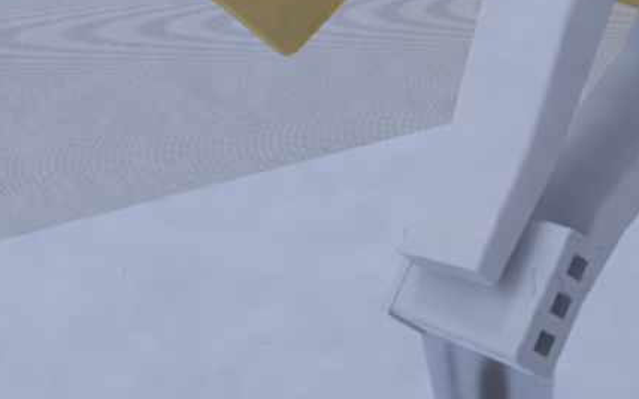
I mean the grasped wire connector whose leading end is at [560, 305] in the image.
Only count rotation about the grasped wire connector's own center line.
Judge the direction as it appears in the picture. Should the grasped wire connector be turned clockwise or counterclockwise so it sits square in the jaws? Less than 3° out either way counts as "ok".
clockwise

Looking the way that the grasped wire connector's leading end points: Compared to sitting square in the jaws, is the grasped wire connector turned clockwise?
yes

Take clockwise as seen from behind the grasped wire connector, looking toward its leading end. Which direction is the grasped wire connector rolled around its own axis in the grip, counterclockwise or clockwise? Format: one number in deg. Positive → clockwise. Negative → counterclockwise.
7

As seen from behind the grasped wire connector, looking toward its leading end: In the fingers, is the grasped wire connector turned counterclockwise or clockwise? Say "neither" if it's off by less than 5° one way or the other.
clockwise
